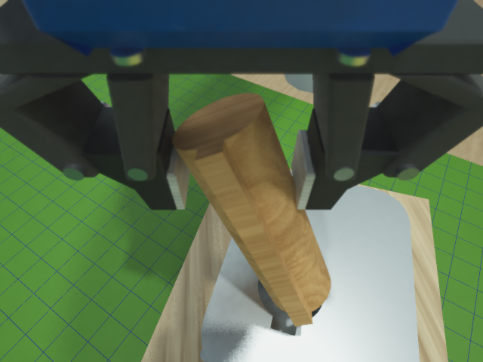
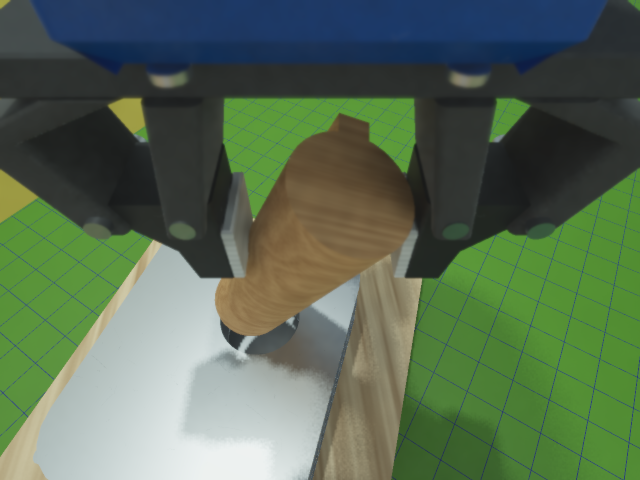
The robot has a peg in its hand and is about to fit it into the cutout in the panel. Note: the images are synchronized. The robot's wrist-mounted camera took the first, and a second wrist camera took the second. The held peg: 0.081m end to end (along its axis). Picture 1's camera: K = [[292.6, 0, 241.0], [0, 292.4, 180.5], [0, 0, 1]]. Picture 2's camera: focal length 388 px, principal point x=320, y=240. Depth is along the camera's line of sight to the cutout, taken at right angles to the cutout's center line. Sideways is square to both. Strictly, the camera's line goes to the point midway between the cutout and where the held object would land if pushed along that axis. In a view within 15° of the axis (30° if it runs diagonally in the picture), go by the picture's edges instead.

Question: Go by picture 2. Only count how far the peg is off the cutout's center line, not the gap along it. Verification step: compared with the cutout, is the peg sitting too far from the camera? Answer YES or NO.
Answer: YES
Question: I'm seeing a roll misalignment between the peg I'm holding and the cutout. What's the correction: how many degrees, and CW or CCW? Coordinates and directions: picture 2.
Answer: 16° CW
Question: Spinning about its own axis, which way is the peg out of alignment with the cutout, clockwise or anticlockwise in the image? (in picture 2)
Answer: It's out anticlockwise.
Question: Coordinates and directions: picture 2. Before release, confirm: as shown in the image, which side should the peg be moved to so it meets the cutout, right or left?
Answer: Right
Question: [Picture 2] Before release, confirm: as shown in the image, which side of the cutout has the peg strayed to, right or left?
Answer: Left
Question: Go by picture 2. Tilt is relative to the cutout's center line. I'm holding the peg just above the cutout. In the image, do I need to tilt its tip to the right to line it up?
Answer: Yes
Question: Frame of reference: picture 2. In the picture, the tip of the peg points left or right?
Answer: left
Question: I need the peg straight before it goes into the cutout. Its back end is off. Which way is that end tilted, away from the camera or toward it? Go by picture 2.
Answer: Toward the camera.
